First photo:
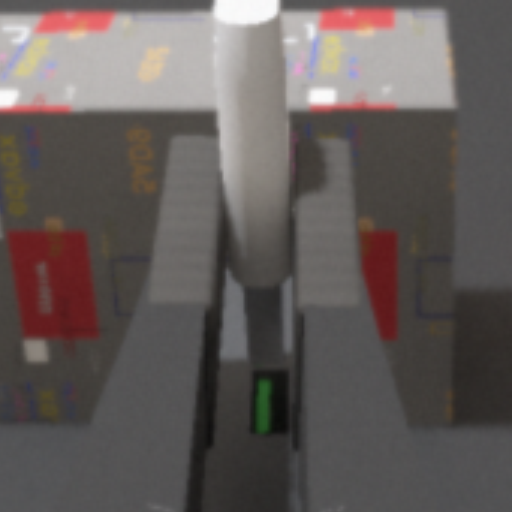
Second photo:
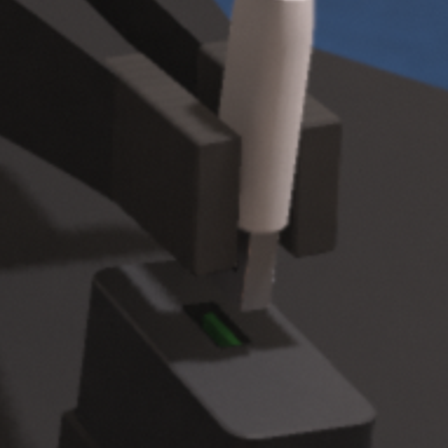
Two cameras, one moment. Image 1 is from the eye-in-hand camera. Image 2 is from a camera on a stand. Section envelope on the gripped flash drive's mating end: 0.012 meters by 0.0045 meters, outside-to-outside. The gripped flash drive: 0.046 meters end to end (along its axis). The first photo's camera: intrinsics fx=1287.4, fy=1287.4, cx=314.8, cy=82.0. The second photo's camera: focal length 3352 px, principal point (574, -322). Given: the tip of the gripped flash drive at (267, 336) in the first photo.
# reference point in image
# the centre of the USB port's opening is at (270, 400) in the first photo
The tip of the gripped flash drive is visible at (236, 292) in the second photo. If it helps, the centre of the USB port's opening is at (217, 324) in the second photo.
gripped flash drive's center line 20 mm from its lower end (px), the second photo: (254, 158)
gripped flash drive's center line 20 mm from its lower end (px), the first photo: (259, 200)
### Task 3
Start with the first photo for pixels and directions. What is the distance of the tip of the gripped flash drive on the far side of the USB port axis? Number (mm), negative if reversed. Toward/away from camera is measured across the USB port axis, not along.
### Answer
4.0
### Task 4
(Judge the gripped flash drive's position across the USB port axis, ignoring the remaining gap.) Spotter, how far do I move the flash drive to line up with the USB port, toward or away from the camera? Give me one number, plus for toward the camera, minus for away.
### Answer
+4.0 mm
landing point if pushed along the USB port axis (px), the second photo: (230, 337)
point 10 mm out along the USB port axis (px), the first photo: (266, 336)
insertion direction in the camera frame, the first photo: [0.03, 0.90, 0.43]
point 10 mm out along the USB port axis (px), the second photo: (226, 259)
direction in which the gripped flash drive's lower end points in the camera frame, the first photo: [0.03, 0.90, 0.43]
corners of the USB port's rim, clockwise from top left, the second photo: (182, 306), (214, 302), (252, 343), (220, 347)
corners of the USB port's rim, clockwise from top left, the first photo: (251, 369), (289, 368), (289, 433), (248, 434)
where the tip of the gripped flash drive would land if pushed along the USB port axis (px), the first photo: (269, 380)
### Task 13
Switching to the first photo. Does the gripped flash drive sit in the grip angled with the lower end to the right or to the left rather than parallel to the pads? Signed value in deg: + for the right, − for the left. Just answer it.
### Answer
4
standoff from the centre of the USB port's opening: 6.9 mm
